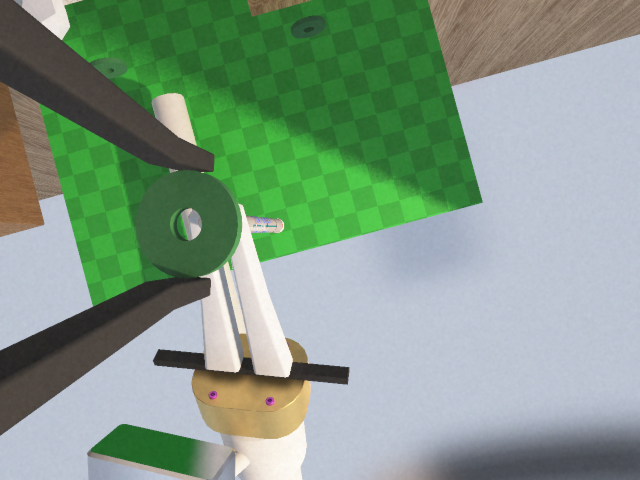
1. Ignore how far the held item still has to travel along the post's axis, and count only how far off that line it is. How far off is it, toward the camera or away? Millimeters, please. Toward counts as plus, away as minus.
+6 mm
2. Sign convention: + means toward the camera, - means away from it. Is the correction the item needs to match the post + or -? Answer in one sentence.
The correction is -.
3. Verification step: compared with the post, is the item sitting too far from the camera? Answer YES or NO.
NO
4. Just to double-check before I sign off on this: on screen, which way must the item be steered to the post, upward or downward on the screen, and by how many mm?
Upward, 1 mm
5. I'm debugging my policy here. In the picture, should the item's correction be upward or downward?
Upward
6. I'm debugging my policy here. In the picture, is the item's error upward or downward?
Downward
